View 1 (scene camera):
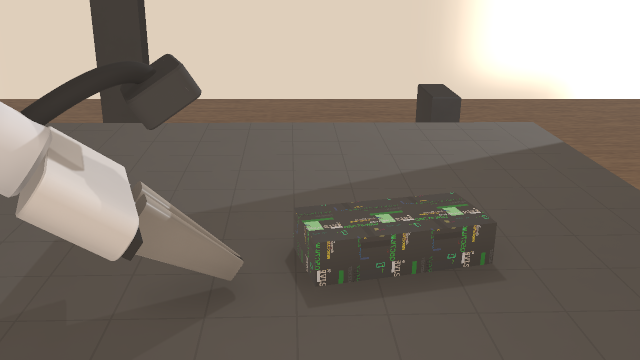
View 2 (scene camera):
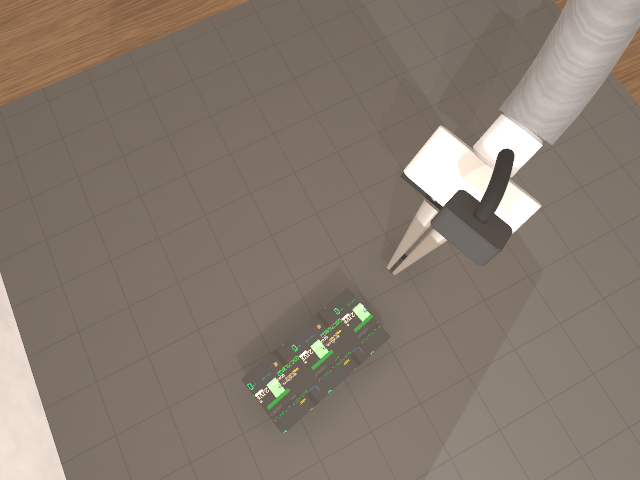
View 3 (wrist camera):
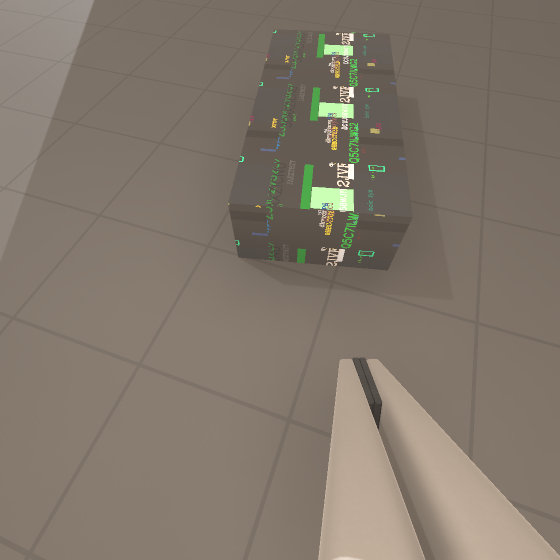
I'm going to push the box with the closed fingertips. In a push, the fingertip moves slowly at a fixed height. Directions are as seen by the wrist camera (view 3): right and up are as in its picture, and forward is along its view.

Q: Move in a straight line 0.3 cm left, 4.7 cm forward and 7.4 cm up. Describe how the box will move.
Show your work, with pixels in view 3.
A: The push goes from (356, 377) to (327, 189).
In view 3, it goes mostly up.
The center of mass is at (322, 132). Projected to the push's height, it's at (322, 139).
The push's line passes through the center of mass.
Pushing up, through the center of mass, slides it with almost no turn.
Answer: It slides along with almost no turn.

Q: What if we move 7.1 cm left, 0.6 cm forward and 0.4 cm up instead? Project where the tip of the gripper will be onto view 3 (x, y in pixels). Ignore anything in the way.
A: (148, 360)
